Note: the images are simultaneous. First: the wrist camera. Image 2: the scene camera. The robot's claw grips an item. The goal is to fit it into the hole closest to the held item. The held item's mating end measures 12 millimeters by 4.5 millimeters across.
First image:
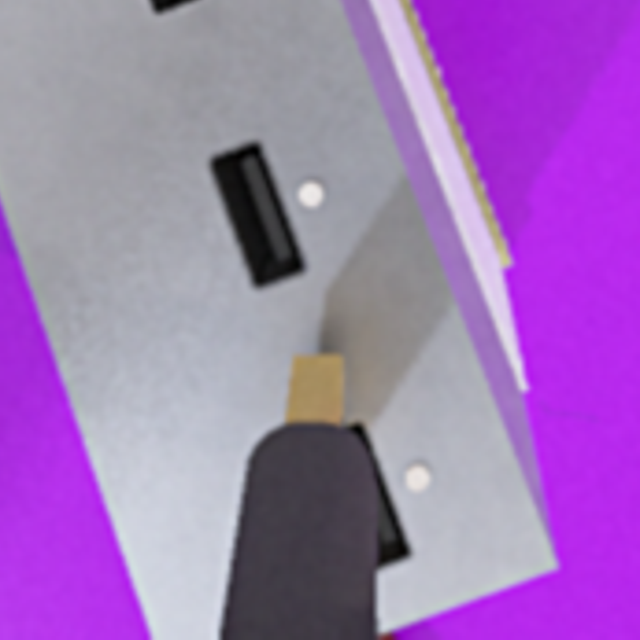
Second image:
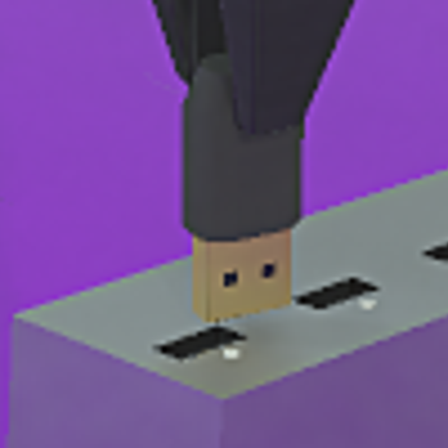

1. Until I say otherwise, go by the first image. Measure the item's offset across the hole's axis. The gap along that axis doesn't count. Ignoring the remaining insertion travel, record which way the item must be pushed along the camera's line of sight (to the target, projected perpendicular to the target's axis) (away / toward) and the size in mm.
Away, 7.2 mm
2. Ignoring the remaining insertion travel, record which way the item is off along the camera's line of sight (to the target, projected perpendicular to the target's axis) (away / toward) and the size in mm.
Toward, 7.2 mm
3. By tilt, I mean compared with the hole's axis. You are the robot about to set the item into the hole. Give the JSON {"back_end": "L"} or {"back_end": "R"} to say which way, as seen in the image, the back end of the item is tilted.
{"back_end": "R"}
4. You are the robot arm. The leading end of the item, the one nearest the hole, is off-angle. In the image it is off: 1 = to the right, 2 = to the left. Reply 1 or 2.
2
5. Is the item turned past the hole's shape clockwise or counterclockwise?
clockwise
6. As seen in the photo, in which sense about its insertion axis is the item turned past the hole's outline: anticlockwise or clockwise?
clockwise
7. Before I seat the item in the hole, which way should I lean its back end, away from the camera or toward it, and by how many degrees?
Toward the camera, by 5.1 degrees.
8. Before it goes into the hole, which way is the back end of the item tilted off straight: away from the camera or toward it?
The back end is tilted 5.1° away from the camera.
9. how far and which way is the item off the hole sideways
4.8 mm left
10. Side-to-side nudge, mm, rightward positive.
4.8 mm
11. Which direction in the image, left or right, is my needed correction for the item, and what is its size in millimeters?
Right, 4.8 mm
